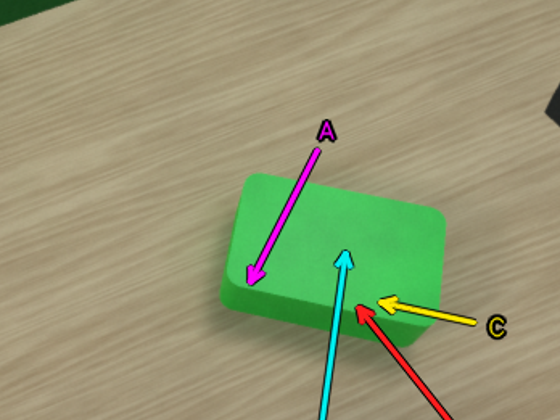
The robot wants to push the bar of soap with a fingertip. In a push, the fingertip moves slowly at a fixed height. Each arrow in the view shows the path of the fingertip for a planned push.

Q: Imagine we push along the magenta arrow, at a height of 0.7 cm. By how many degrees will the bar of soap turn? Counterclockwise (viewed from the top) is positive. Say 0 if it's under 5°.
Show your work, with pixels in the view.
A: The push goes from [317, 150] to [250, 281].
In the view, it goes mostly down.
The center of mass is at [330, 259]. Projected to the push's height, it's at [326, 264].
The push's line passes left of the center of mass.
Pushing down, left of the center of mass, turns it counterclockwise.
Answer: 50
